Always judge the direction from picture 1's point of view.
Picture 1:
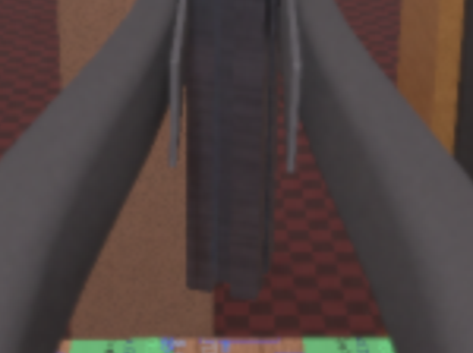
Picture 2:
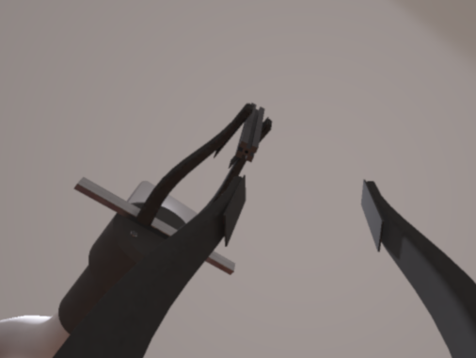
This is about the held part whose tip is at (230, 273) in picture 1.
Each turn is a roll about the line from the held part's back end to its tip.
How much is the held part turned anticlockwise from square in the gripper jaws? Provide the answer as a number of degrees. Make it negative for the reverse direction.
-15

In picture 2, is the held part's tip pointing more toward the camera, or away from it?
toward
